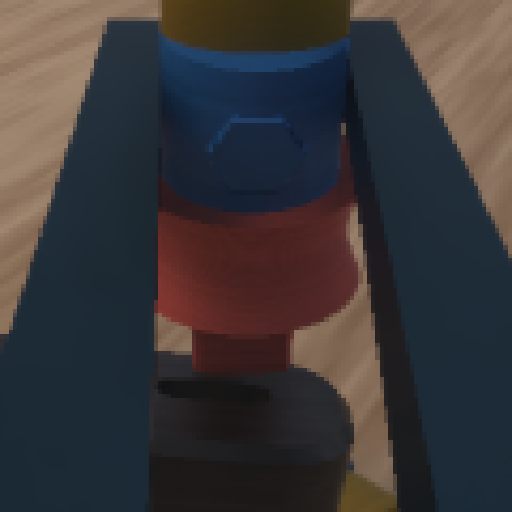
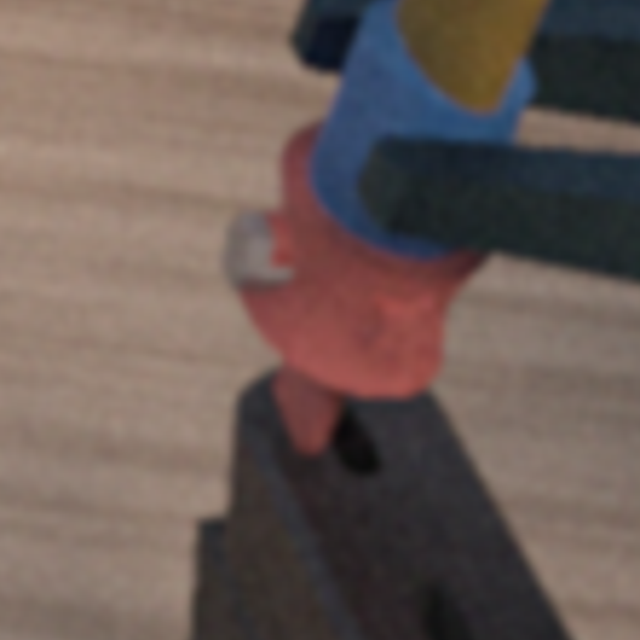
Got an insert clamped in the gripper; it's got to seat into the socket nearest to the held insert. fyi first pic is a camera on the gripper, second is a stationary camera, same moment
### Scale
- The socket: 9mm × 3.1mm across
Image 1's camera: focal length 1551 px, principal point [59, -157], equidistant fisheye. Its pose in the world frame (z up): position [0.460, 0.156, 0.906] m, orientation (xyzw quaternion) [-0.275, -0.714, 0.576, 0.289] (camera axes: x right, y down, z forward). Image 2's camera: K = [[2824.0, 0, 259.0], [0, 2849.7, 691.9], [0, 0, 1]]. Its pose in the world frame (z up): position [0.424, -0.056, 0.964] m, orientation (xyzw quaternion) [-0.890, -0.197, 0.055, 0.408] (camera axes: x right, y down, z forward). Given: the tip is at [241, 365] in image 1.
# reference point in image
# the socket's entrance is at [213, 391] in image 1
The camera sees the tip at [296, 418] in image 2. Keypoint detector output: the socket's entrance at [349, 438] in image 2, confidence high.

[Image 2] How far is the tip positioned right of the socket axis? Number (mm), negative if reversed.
-3.8

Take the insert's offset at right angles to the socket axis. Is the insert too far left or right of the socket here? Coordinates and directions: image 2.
left

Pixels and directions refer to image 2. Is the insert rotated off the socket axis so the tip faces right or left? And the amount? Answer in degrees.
Left, 14.4°

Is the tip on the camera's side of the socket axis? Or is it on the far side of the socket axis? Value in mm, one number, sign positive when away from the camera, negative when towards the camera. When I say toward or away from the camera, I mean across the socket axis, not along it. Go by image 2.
0.9

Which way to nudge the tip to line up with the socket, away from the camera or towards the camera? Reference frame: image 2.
Towards
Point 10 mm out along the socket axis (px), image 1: [231, 276]
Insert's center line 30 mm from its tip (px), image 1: [255, 38]
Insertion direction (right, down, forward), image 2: [-0.06, 0.75, 0.66]
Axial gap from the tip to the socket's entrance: 0.7 mm
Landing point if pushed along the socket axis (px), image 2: [296, 426]
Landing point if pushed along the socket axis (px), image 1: [239, 373]
